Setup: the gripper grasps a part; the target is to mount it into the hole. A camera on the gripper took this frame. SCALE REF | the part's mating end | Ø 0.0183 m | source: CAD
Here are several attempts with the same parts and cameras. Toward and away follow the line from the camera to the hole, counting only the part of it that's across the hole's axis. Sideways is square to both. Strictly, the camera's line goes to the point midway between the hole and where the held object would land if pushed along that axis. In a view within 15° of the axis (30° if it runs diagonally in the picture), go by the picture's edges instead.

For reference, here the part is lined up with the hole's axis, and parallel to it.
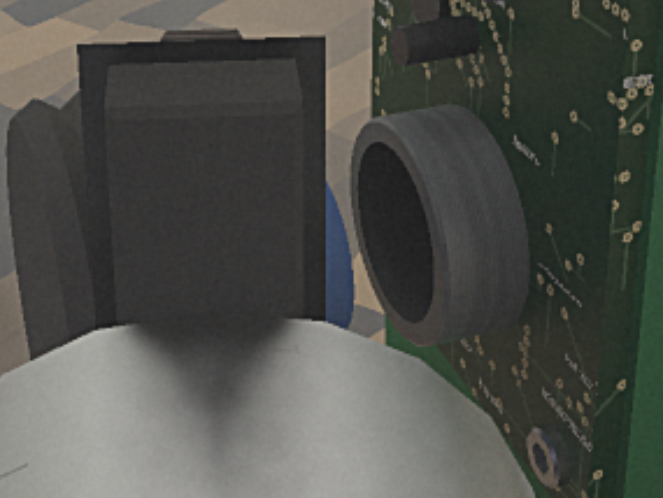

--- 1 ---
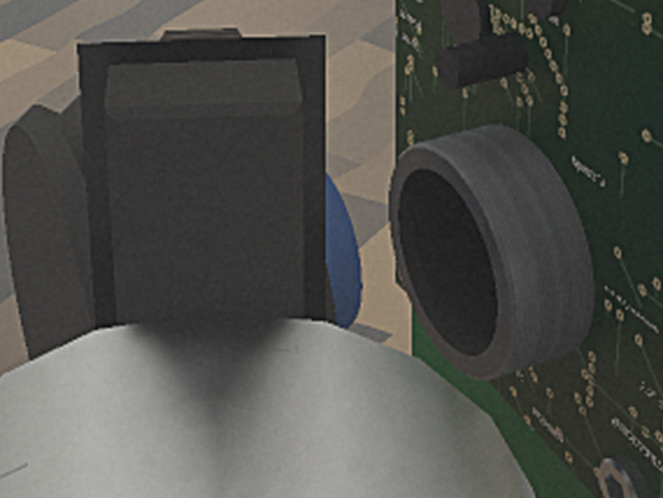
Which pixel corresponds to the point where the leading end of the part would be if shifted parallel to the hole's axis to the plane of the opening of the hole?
(402, 219)

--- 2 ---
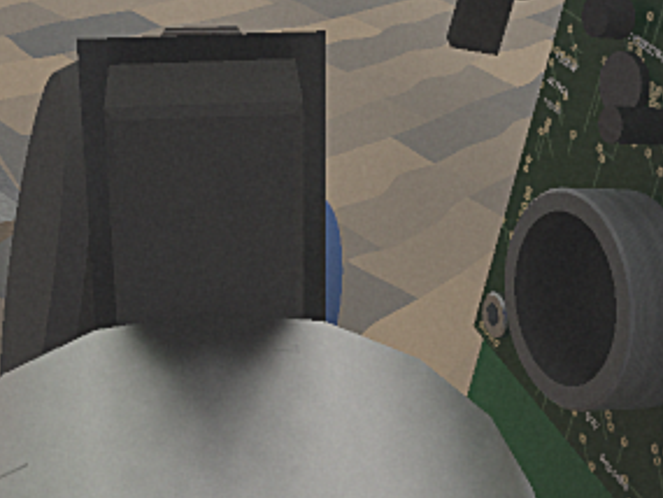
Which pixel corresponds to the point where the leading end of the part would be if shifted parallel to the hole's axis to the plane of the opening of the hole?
(565, 282)

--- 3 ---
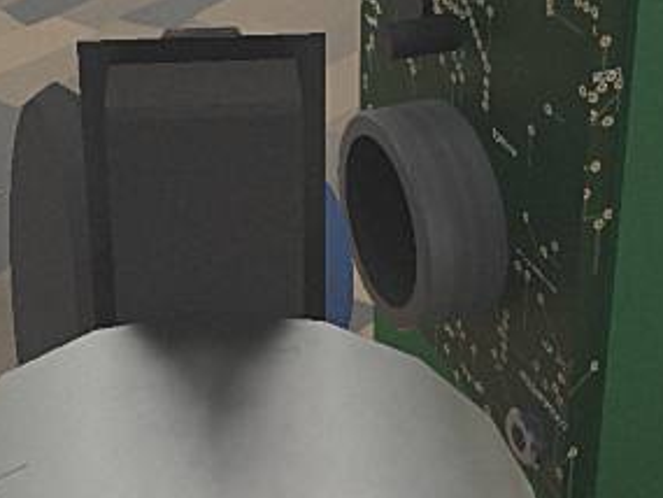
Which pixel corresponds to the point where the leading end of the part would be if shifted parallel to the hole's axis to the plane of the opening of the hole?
(399, 242)

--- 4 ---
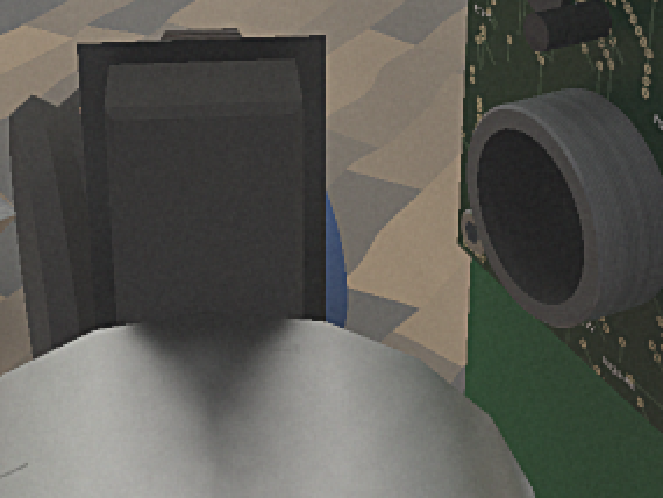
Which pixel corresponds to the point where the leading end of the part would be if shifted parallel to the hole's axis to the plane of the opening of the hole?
(505, 198)

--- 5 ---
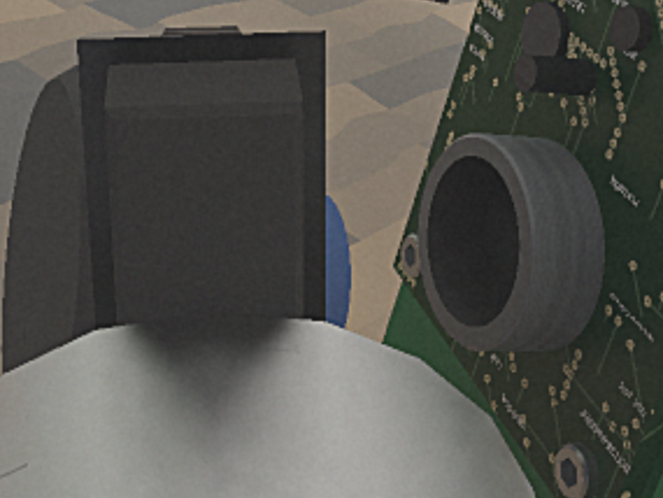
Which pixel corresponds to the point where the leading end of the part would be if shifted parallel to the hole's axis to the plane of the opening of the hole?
(490, 281)

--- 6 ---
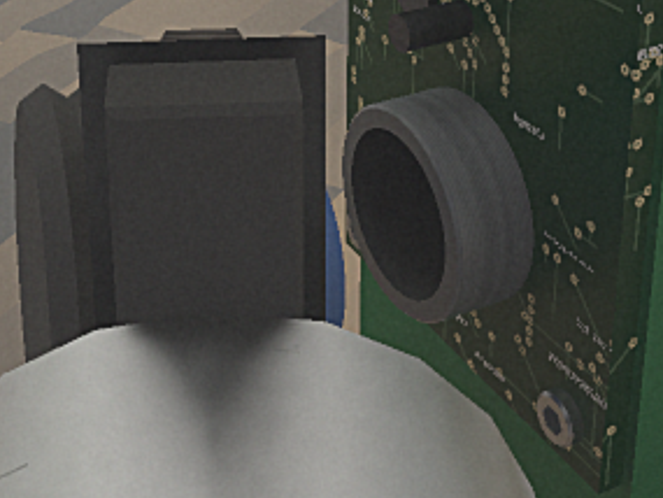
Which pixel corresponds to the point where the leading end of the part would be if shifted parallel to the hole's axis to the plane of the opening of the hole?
(411, 228)

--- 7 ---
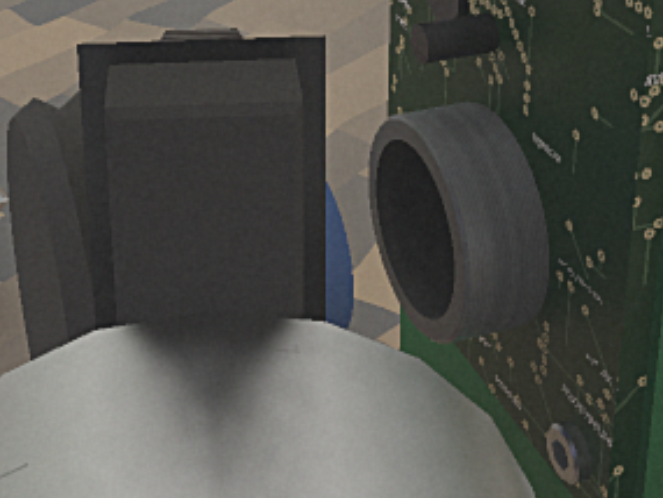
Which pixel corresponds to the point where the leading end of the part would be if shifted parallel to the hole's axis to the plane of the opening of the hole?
(412, 227)
